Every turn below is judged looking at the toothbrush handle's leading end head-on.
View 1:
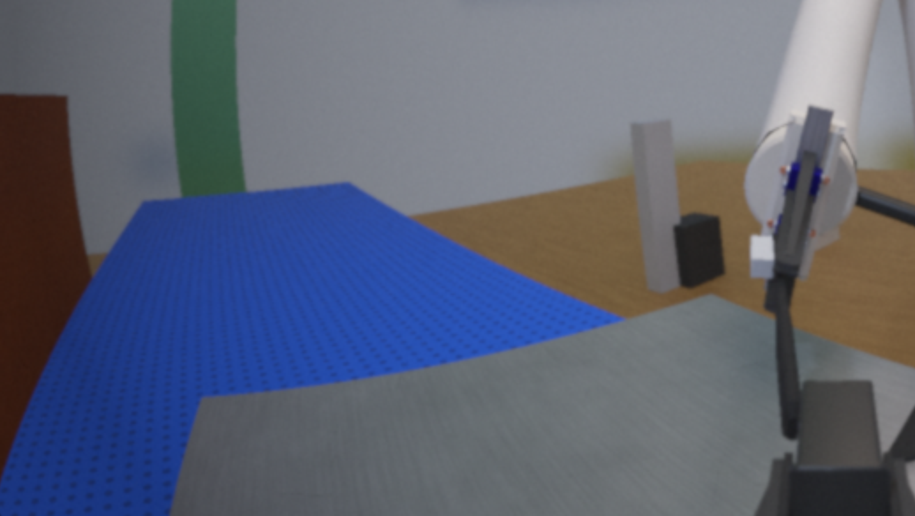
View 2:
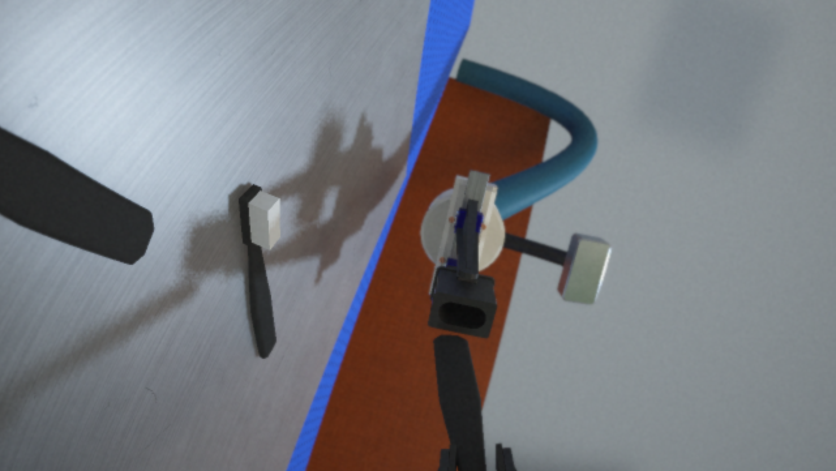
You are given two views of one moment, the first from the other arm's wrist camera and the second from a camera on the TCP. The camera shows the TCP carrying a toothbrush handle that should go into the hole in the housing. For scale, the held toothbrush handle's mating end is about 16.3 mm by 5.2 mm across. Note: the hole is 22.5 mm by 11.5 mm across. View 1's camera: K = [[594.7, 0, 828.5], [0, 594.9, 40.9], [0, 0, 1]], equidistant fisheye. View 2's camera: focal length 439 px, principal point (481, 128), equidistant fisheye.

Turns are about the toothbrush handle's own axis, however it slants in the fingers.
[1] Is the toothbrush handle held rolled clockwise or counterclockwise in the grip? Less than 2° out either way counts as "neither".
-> counterclockwise
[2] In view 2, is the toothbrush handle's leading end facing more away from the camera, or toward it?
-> away
